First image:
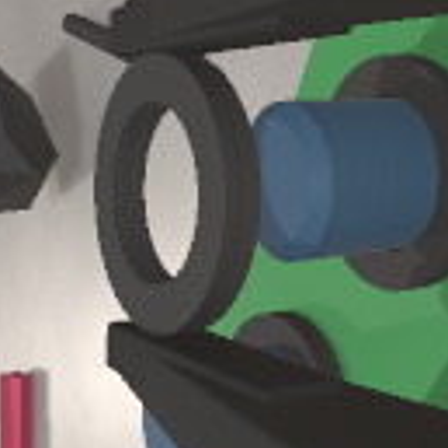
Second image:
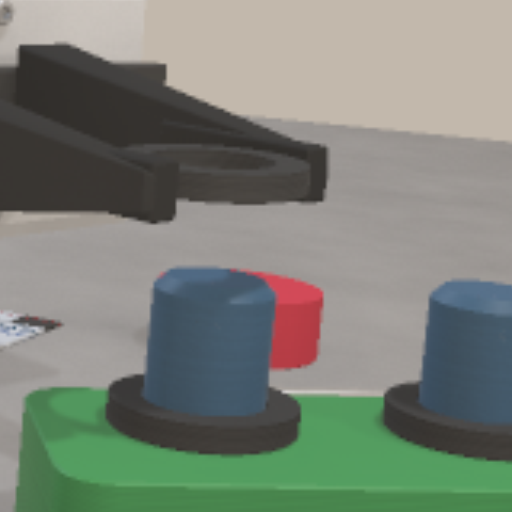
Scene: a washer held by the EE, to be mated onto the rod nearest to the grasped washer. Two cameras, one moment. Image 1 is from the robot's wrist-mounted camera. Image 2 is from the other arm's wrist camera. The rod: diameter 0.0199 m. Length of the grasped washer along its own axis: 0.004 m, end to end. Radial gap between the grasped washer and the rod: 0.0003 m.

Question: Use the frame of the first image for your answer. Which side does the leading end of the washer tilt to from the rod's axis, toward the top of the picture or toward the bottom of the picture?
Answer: down

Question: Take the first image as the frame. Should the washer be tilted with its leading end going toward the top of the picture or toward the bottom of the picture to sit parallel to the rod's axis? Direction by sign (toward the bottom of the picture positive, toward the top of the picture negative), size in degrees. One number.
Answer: -2

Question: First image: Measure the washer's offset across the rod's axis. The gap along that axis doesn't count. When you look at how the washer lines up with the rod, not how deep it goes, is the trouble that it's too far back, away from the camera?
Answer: No

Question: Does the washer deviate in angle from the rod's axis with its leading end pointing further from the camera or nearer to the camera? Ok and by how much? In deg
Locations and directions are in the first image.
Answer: 0°
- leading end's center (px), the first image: (185, 192)
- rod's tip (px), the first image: (270, 182)
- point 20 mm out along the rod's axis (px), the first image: (128, 193)
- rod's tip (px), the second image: (216, 276)
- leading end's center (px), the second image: (211, 186)
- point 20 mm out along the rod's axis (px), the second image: (228, 152)
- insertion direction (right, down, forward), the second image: [-0.09, 0.99, 0.09]
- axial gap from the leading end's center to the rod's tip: 14.1 mm
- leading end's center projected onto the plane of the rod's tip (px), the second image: (203, 273)
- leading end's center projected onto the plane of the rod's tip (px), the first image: (284, 185)
